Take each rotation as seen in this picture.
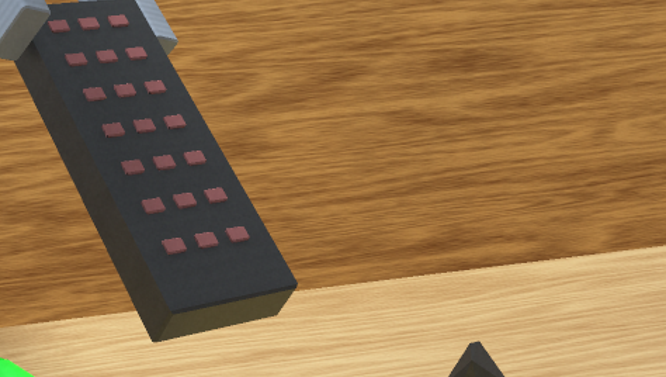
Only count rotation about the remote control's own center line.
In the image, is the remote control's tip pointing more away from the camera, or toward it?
Toward
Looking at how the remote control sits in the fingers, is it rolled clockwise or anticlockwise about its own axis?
Anticlockwise
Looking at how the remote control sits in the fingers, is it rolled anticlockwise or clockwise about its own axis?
Anticlockwise
